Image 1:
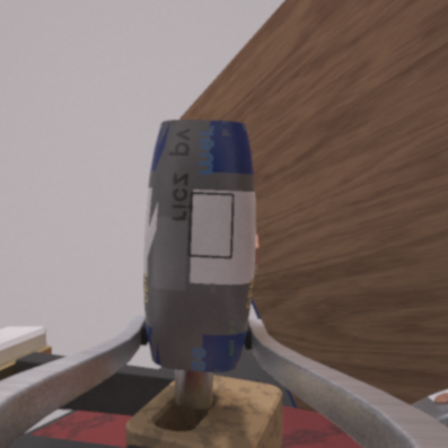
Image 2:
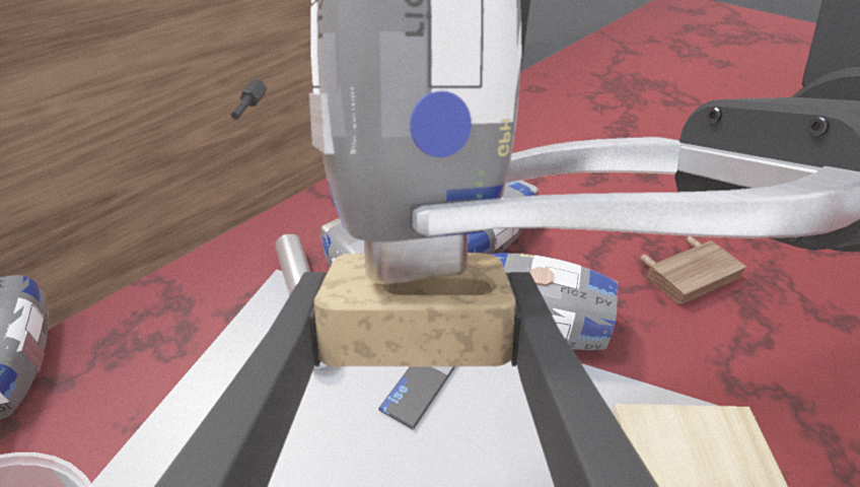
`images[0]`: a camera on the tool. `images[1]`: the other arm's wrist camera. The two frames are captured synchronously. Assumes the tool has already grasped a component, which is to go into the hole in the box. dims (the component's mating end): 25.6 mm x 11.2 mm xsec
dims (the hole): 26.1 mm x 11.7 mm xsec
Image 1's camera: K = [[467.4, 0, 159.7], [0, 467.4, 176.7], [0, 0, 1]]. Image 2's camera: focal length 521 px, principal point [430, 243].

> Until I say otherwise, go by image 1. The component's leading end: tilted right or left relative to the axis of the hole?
left
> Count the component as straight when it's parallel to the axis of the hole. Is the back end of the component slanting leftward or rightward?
It slants rightward.
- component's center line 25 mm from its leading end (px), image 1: [196, 309]
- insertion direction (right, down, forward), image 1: [0.00, 1.00, -0.05]
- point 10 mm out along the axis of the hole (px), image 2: [439, 246]
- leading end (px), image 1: [193, 390]
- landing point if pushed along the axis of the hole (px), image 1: [193, 401]
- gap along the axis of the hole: 3.2 mm
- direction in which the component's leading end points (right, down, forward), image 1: [-0.04, 1.00, -0.03]
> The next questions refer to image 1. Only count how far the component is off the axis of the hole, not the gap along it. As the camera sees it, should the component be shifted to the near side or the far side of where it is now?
the near side
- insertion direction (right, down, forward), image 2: [0.00, 0.95, 0.33]
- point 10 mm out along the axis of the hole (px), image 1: [186, 374]
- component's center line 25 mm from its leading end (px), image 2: [416, 173]
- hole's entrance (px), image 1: [186, 408]
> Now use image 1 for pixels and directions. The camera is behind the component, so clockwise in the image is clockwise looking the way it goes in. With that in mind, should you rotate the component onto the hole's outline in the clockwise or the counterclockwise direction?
Rotate it in the clockwise direction.
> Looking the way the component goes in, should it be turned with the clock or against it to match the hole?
With it
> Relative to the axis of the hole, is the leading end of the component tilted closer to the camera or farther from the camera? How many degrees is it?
1° farther
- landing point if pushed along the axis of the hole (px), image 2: [416, 284]
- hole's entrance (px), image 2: [439, 284]
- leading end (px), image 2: [416, 272]
